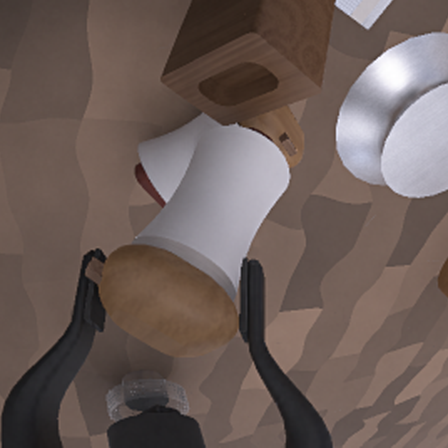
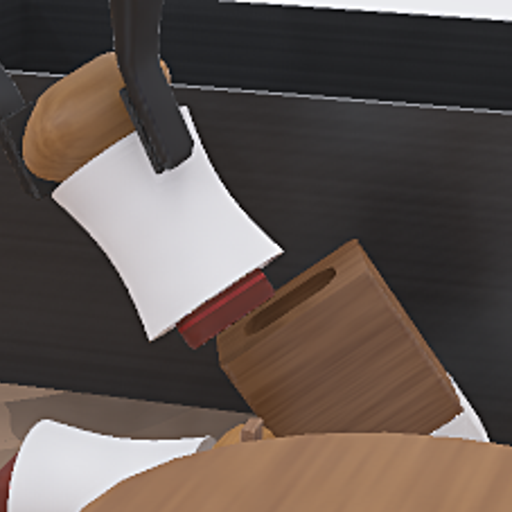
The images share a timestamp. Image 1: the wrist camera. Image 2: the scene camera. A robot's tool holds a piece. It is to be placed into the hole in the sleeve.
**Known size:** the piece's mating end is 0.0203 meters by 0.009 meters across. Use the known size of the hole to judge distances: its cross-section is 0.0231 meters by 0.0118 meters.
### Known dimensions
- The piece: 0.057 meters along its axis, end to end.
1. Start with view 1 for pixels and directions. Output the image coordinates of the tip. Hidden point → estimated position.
[250, 150]
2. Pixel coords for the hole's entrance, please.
[236, 85]
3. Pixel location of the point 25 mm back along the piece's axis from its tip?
[209, 222]
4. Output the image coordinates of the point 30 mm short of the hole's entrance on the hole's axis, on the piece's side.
[208, 196]
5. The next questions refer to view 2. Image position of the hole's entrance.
[289, 301]
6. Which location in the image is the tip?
[234, 322]
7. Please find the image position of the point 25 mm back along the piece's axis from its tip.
[163, 217]
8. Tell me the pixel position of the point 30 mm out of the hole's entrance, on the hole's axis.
[206, 184]
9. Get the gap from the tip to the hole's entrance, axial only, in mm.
7.5
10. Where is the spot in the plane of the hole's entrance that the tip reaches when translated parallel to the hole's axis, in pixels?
[255, 351]
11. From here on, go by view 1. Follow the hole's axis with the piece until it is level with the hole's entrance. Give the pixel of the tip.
[255, 127]
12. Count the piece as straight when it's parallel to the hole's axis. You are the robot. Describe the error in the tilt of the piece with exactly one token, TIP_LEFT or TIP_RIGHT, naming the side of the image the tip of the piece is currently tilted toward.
TIP_RIGHT
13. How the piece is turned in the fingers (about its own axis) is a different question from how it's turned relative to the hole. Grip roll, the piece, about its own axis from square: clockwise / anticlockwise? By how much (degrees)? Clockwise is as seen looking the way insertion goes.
28° clockwise
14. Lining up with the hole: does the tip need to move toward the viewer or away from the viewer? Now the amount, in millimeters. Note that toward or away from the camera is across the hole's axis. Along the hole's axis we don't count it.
17.5 mm toward
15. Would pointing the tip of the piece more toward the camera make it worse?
No
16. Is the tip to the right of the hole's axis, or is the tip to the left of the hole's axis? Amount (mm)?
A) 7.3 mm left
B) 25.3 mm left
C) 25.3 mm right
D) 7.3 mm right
D
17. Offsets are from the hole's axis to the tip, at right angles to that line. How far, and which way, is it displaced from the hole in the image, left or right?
7.3 mm right
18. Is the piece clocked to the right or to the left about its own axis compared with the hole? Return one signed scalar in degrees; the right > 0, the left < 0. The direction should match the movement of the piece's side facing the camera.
-25
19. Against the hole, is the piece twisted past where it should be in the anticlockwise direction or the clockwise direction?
anticlockwise
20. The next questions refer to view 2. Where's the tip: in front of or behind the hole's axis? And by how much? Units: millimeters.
15.0 mm in front
